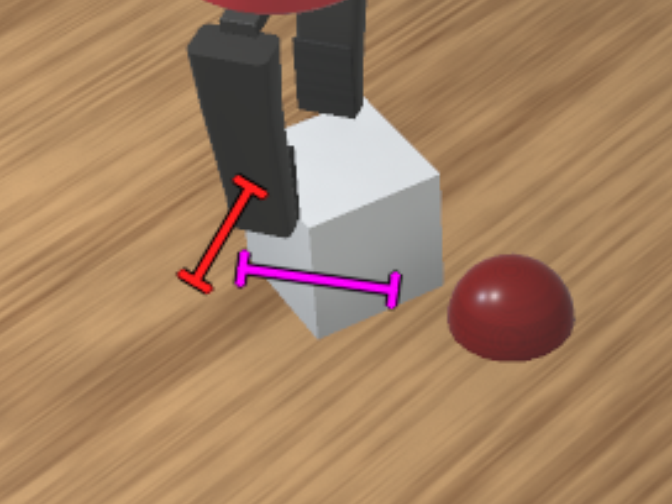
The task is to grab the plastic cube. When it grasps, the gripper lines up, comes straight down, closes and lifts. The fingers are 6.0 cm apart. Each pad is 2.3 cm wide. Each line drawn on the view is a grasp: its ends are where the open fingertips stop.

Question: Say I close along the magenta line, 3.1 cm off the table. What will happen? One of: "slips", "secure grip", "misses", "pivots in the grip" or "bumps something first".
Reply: slips
